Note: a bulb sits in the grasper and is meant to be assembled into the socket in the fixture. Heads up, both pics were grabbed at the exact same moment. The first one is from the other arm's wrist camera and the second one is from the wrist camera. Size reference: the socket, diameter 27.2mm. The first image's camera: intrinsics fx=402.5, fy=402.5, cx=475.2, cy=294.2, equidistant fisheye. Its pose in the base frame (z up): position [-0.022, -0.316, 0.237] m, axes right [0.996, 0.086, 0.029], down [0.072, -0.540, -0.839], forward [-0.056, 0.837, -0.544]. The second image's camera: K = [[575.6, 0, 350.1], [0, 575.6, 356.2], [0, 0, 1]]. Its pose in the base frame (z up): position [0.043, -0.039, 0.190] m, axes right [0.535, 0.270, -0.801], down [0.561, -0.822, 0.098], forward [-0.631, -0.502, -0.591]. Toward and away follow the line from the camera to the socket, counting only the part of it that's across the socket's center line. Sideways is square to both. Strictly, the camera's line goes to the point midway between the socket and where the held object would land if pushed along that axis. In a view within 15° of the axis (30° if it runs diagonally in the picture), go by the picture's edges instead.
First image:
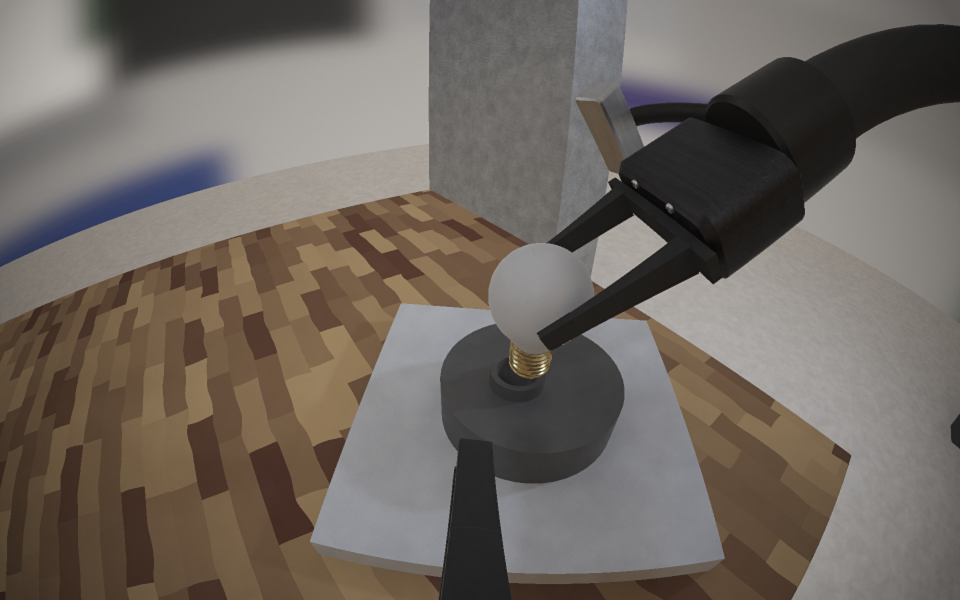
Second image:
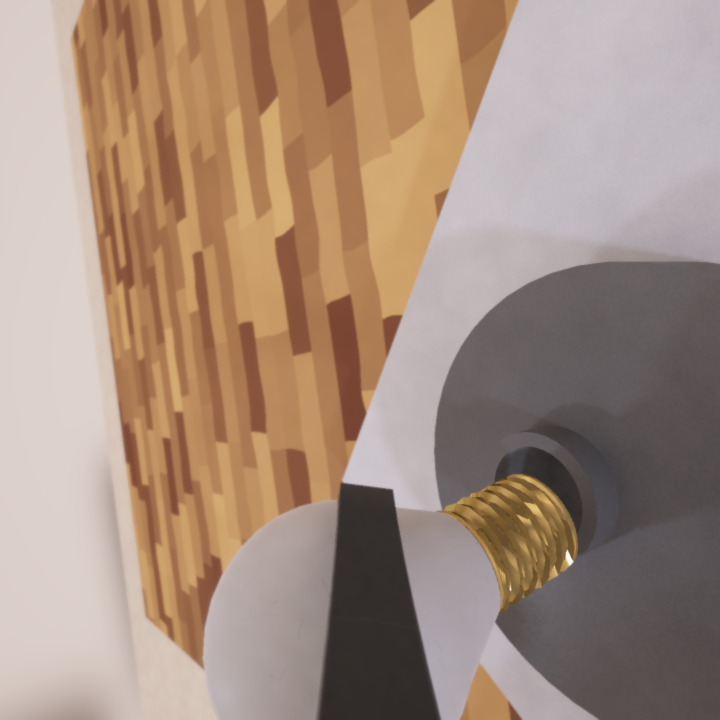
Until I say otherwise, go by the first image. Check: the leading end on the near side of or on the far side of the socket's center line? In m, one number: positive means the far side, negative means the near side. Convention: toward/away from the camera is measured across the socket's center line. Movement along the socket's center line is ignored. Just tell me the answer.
0.001
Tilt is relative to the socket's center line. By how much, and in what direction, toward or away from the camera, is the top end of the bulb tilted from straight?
13° toward the camera
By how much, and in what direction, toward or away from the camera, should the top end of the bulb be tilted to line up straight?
13° away from the camera
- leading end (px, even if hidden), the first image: (529,362)
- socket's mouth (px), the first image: (518,370)
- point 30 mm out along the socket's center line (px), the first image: (523,332)
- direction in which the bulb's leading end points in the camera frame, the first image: [0.00, 0.70, 0.71]
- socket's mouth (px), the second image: (535,497)
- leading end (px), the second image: (537,520)
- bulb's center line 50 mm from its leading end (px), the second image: (371,616)
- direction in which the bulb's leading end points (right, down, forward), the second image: [0.84, -0.27, 0.46]
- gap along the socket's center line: 0.007 m
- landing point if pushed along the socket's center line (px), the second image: (554,513)
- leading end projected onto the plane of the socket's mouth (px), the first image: (528,370)
